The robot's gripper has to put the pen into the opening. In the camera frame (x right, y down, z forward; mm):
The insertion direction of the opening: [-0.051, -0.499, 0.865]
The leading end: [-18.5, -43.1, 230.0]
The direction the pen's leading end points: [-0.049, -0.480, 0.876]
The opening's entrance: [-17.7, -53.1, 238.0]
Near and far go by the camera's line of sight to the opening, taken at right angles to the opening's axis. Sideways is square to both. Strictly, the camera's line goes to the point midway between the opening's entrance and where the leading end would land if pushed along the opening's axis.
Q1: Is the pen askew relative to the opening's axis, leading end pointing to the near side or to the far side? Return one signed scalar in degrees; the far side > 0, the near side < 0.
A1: 1

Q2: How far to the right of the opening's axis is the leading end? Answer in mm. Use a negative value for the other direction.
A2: -1.0

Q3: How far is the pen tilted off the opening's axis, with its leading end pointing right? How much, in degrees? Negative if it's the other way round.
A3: 0

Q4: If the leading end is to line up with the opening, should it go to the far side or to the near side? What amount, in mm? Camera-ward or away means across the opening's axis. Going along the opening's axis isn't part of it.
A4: 4.8 mm to the near side
